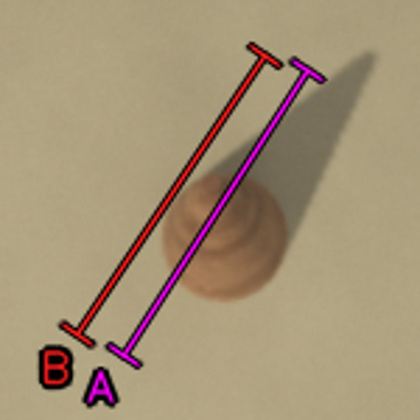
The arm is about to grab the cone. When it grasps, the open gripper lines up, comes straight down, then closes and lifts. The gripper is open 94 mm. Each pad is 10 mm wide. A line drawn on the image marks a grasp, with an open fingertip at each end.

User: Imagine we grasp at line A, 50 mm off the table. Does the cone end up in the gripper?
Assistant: Yes.
